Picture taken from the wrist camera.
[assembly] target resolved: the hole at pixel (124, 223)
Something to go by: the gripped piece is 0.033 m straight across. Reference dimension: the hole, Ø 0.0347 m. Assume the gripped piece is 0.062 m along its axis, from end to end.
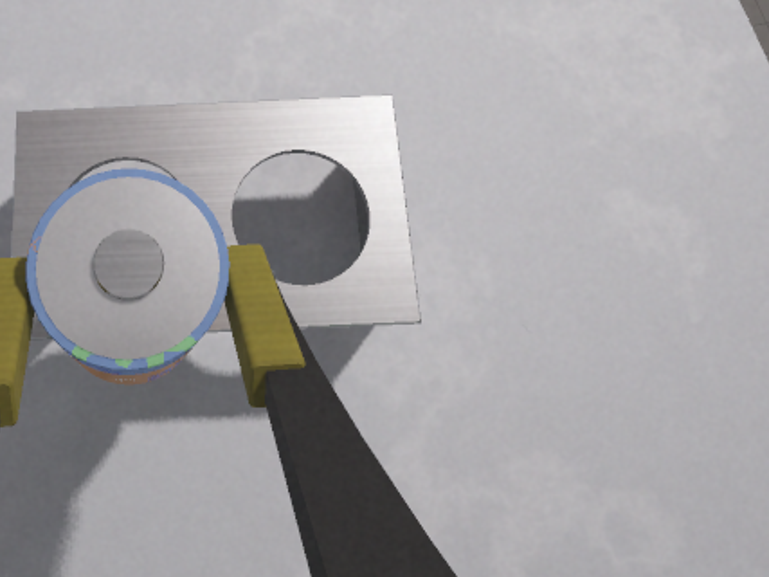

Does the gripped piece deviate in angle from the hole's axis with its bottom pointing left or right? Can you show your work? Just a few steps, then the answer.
Bottom at (130, 312)
50 mm back along its center line: (129, 276)
If it were straight, that would be at (101, 284)
The difference has a component of 26.9 px right
At about 5.69 px/mm, that's 26.9 / 5.69 = 4.7 mm
Its back end leans asin(4.7 / 50) = 5° that way, so its bottom points left
Answer: Left
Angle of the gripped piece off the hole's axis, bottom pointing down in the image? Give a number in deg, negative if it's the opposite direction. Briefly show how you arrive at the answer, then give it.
Bottom at (130, 312)
50 mm back along its center line: (129, 276)
If it were straight, that would be at (101, 284)
The difference has a component of 8.6 px up in the image
At about 5.75 px/mm, that's 8.6 / 5.75 = 1.5 mm
Its back end leans asin(1.5 / 50) = 2° that way, so its bottom points down in the image
Answer: 2
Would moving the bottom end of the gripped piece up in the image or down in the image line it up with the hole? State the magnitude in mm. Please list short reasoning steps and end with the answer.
Bottom at (130, 312), hole at (124, 223)
Gap along the axis ≈ 3.6 mm
Pushed straight in, it lands at (132, 313)
Its miss has a component of 90.5 px down in the image
Scale that way ≈ 4.06 px/mm
Offset = 90.5 / 4.06 = 22.3 mm
Answer: Up, 22.3 mm
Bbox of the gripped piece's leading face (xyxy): [61, 244, 199, 384]
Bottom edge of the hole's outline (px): (122, 293)
